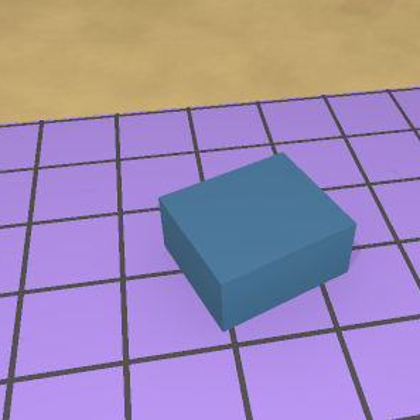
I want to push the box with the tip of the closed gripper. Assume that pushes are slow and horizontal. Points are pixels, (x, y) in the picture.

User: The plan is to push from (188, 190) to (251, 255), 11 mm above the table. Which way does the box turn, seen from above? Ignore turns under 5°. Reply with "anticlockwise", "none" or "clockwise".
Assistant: anticlockwise
